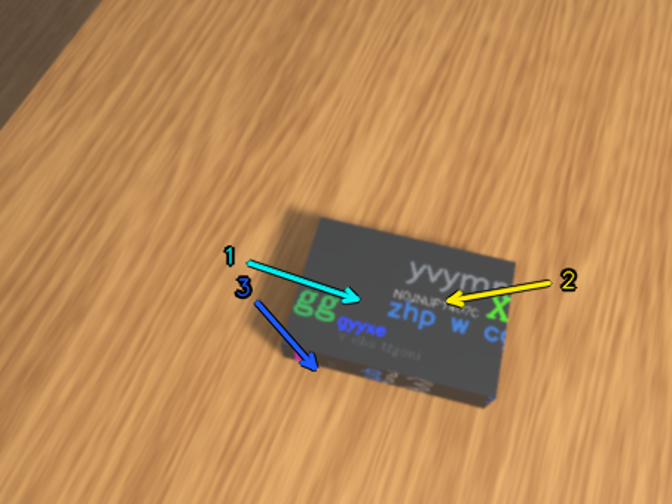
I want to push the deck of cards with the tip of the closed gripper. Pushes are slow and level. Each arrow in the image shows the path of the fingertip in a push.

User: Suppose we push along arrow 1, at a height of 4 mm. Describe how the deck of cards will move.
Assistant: It slides along with almost no turn.
